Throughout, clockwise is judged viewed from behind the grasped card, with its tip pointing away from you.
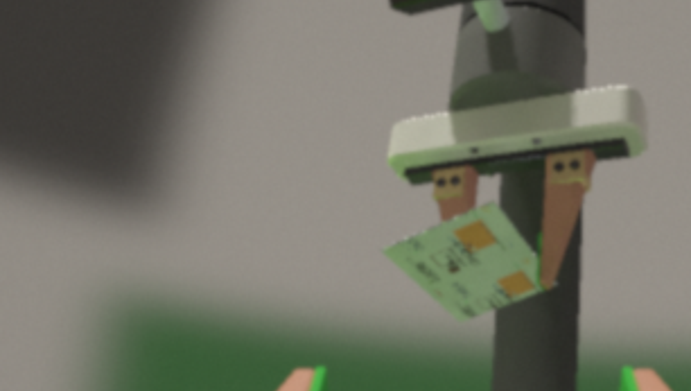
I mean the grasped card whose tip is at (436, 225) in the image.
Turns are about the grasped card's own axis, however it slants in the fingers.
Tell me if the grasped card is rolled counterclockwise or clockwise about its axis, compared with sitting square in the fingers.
clockwise
